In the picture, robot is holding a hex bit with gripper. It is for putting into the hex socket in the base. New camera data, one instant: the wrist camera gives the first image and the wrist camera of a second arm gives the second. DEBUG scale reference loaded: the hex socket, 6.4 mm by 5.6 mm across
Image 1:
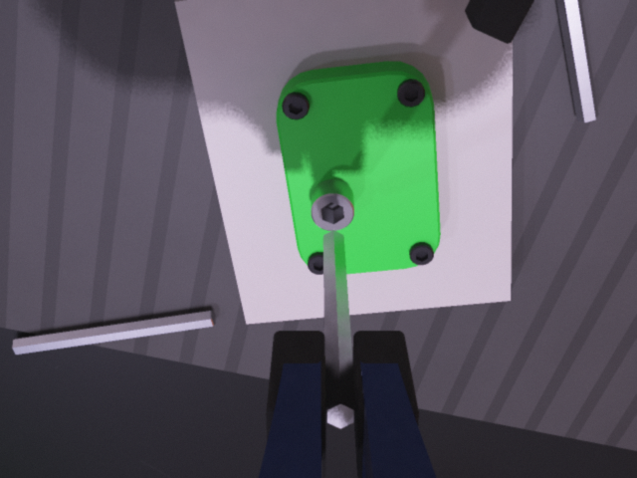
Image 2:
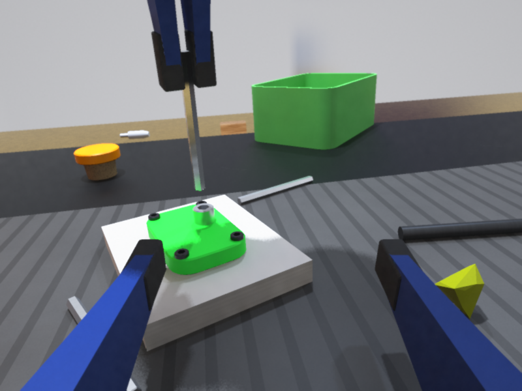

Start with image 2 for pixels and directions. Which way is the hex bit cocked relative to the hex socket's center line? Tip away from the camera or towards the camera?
away

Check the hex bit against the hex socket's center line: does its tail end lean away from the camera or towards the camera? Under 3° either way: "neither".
towards

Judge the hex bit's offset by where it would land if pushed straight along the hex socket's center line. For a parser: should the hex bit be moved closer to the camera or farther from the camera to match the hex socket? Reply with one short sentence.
It should be moved closer to the camera.

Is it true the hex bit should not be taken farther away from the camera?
Yes

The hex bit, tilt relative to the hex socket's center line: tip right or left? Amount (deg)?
0°

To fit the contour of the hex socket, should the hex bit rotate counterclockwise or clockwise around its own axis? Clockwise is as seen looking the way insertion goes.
counterclockwise

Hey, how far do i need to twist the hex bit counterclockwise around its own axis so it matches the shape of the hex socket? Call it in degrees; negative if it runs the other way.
7

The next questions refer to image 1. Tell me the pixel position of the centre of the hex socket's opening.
[332, 213]

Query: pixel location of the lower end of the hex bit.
[333, 240]

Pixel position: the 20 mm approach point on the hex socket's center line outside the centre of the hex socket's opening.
[332, 258]

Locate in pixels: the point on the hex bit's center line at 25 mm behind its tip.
[335, 291]

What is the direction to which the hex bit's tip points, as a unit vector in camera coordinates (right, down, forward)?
[0.00, -0.43, 0.90]

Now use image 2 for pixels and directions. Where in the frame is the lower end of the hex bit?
[199, 188]

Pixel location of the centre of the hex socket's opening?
[203, 207]

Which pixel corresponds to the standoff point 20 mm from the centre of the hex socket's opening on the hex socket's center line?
[198, 171]

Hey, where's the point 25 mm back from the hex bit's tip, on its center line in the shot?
[194, 142]

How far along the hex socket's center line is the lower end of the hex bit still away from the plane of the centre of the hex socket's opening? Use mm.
10.1 mm

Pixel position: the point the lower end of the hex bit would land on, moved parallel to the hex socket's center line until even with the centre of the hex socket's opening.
[202, 206]

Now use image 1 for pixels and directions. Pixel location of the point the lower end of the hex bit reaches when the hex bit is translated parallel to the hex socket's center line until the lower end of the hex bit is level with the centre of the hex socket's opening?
[333, 218]
